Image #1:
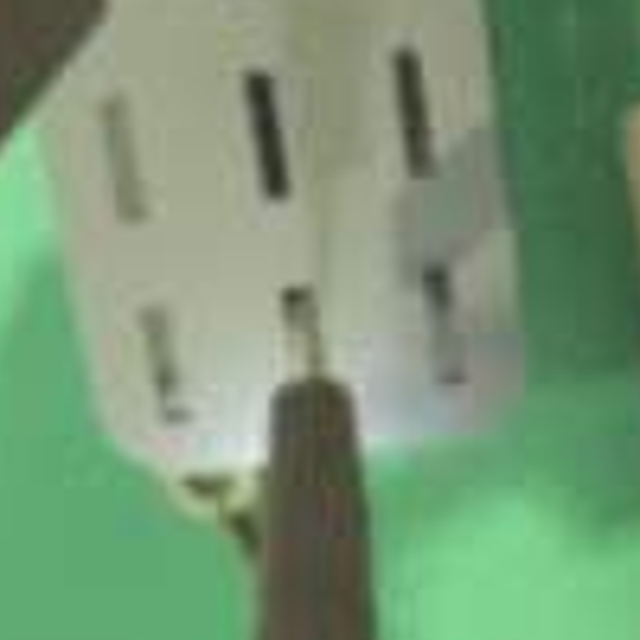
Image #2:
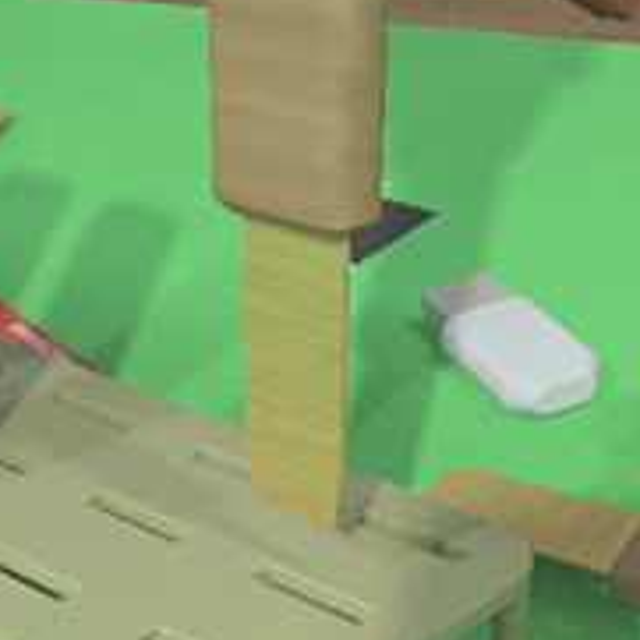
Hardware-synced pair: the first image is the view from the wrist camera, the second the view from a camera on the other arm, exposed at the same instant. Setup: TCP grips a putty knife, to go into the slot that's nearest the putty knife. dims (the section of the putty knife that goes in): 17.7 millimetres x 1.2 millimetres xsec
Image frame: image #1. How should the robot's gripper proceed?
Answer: Move the putty knife 2.5 mm left and 7.0 mm to the far side. Then slide it straight in.
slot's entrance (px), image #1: x=304, y=346
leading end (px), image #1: x=320, y=328
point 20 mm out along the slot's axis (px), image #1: x=303, y=398
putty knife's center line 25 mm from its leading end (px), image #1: x=320, y=396
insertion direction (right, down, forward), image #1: [0.00, -0.25, 0.97]
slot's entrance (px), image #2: x=312, y=592
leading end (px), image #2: x=294, y=513
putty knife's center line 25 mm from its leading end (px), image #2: x=295, y=349
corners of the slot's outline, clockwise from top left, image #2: x=248, y=574, x=268, y=563, x=378, y=611, x=359, y=623
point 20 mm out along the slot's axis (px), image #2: x=313, y=466
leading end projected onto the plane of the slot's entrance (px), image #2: x=294, y=568
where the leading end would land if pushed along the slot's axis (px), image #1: x=320, y=306
